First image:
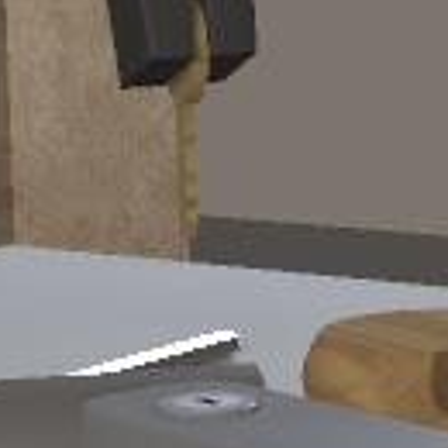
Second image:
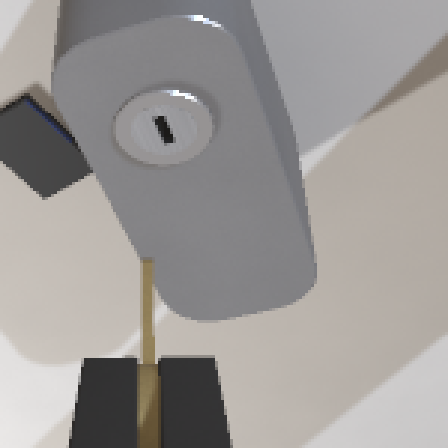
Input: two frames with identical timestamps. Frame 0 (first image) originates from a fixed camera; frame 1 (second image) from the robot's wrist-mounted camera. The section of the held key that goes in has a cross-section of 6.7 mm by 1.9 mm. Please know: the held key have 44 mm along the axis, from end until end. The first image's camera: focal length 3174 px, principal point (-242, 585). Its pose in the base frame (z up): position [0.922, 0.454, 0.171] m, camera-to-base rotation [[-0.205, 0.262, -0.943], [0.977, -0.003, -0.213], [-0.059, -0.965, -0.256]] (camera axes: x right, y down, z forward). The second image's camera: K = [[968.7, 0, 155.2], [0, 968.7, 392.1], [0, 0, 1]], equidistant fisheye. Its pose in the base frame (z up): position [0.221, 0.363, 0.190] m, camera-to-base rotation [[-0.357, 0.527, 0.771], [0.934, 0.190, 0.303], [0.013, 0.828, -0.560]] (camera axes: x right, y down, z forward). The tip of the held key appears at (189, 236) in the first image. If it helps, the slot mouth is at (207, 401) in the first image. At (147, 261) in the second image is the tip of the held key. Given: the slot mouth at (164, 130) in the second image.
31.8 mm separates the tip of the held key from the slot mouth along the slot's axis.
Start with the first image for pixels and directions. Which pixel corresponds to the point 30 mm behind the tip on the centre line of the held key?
(185, 73)
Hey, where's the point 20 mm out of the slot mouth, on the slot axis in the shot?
(205, 296)
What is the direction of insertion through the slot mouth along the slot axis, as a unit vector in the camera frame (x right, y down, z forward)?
[0.06, 0.96, 0.26]
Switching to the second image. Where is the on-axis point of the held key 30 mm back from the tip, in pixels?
(149, 407)
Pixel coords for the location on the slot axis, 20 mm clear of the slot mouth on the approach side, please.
(166, 202)
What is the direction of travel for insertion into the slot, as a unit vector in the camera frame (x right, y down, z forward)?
[-0.01, -0.83, 0.56]
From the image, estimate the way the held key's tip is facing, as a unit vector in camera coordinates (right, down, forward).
[-0.01, -0.83, 0.56]
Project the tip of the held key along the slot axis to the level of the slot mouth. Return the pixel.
(146, 140)
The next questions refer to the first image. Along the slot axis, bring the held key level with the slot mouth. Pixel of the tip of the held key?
(193, 405)
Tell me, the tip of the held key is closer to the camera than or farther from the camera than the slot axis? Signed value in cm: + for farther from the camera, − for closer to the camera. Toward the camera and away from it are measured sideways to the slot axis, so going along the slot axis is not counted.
-0.35
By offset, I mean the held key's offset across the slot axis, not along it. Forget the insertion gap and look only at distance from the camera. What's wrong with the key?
Too close to the camera.
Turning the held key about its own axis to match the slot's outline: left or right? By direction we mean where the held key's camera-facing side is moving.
Right
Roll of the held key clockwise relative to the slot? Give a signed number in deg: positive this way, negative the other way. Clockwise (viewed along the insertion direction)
19
